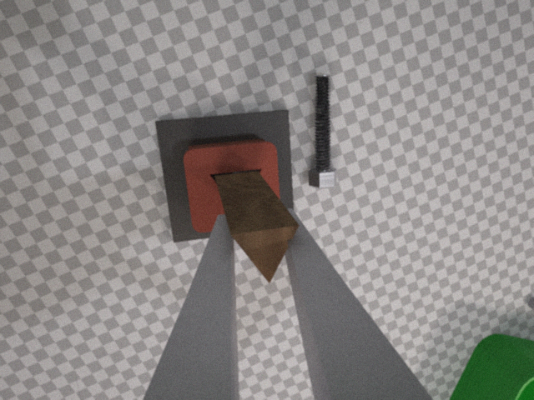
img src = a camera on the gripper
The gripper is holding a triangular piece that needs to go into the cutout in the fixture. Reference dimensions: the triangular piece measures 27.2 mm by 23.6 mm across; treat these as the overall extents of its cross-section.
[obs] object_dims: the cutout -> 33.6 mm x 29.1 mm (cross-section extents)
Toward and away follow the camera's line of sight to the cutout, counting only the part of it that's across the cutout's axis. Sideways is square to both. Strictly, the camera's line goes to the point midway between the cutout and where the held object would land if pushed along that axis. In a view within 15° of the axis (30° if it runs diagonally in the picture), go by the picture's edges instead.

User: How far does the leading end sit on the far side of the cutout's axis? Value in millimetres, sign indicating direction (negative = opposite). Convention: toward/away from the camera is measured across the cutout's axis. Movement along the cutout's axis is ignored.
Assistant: -1.5

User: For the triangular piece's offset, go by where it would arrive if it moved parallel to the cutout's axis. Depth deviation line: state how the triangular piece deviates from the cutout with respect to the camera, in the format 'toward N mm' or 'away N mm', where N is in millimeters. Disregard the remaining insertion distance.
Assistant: toward 1.5 mm
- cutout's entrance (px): (237, 186)
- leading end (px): (237, 185)
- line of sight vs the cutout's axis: 16°
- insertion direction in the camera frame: [-0.18, -0.28, 0.94]
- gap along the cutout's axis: 4.6 mm
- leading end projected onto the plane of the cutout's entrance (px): (236, 183)
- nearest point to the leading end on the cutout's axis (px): (238, 188)
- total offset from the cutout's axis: 1.6 mm
